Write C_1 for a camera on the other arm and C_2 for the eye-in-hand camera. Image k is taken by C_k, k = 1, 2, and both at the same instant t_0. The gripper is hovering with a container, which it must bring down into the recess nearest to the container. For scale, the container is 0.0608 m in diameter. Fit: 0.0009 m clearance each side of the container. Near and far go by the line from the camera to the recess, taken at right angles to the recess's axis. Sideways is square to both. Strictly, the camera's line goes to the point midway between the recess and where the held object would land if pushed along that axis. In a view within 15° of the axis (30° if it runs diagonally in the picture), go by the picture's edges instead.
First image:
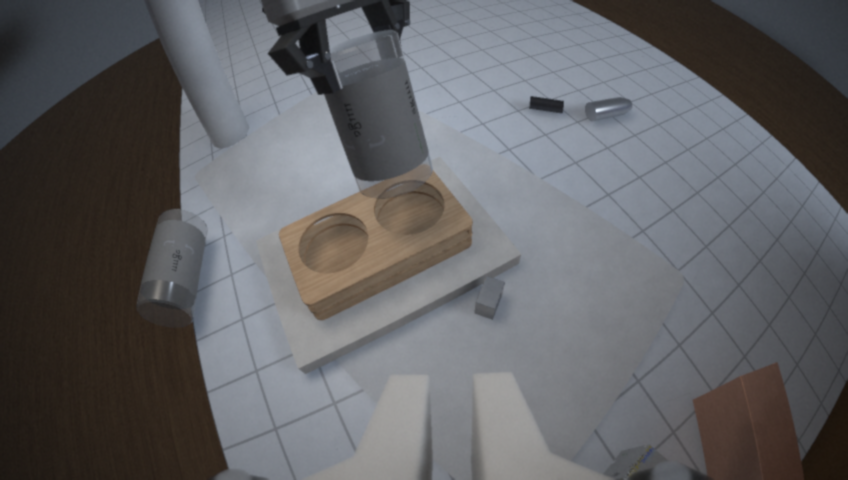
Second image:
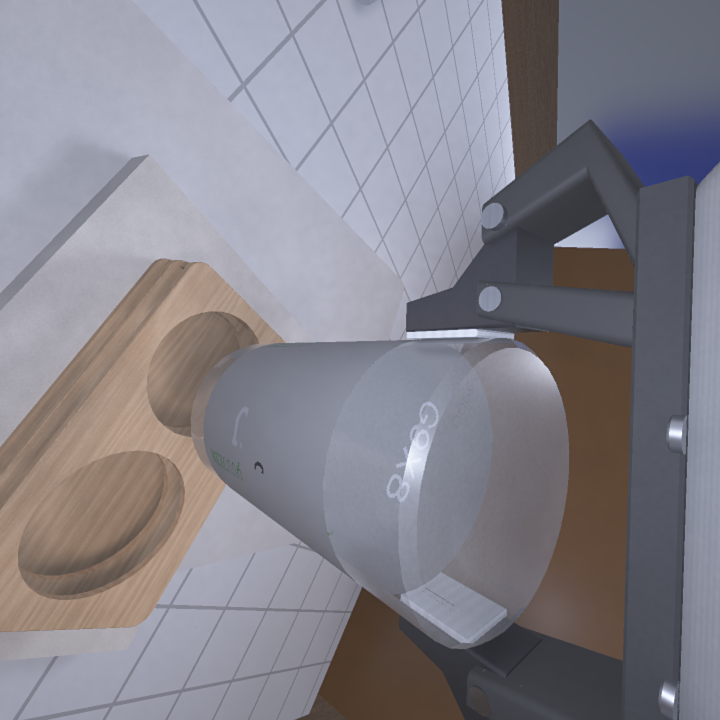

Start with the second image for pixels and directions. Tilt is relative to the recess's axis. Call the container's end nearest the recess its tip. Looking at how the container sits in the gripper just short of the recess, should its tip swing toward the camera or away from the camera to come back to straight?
Its tip should swing 19° toward the camera.

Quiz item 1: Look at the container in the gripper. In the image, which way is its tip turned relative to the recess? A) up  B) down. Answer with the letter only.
B

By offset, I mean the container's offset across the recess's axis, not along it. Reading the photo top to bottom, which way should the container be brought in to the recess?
Toward the top
